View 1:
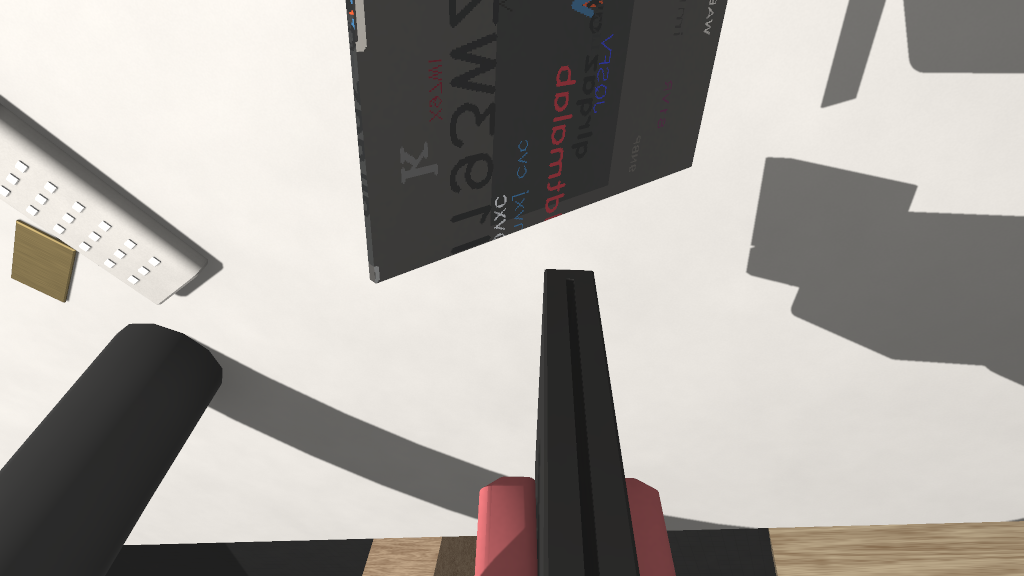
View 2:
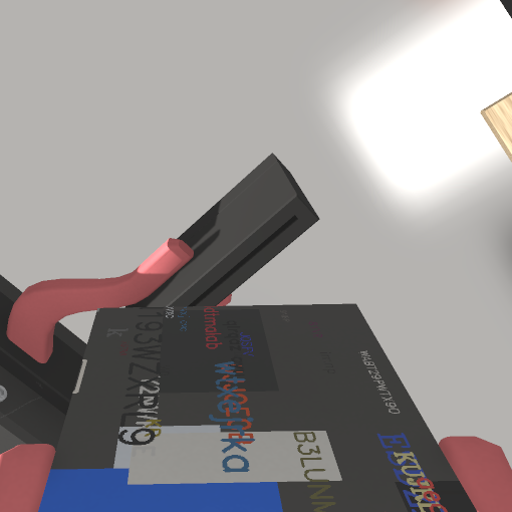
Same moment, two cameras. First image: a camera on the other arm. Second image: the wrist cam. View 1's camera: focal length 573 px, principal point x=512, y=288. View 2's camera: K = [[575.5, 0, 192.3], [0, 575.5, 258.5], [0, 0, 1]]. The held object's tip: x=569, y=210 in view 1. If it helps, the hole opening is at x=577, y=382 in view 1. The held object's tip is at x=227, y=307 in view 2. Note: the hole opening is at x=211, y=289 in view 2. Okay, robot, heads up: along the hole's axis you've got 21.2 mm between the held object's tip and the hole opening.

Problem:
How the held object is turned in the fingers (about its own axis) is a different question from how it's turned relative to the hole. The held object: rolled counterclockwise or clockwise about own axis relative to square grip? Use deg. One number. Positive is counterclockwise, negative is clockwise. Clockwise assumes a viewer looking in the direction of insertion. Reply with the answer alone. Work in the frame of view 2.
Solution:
0
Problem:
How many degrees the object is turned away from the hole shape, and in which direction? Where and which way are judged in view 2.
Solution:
43° clockwise
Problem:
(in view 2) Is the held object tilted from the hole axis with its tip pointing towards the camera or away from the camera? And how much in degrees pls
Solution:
2 degrees towards
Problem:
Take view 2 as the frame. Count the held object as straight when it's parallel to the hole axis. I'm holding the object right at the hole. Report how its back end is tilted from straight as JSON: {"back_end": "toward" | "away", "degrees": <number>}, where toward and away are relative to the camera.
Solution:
{"back_end": "away", "degrees": 2}
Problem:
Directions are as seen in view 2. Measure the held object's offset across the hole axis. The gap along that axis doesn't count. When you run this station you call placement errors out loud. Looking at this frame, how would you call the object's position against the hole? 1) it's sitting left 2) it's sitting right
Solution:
2
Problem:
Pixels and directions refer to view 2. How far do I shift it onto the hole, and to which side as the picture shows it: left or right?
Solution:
3.2 mm to the left
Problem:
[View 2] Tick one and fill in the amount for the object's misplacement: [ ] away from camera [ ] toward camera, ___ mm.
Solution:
Toward camera, 5.4 mm
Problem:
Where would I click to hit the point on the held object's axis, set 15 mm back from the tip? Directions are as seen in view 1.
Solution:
x=584, y=78
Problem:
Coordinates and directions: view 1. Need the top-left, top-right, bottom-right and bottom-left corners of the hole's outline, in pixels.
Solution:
x=565, y=281, x=574, y=281, x=600, y=574, x=584, y=573
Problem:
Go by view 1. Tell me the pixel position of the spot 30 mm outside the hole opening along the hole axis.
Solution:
x=598, y=153
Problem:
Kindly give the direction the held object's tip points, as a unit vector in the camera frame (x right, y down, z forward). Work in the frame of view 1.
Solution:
[-0.05, 0.86, 0.51]
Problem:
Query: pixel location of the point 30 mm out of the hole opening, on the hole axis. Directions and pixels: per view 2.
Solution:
x=214, y=352
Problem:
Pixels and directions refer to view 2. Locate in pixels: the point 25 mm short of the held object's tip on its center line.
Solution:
x=236, y=377
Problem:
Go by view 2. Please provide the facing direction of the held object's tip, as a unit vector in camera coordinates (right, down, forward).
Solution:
[-0.01, -0.40, 0.92]
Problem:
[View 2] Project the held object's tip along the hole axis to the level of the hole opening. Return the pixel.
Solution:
x=223, y=268
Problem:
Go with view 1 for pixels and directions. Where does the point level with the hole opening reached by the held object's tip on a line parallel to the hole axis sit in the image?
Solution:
x=559, y=354
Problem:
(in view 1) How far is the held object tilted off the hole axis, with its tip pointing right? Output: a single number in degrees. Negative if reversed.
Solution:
-2
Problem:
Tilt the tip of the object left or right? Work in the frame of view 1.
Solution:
Right
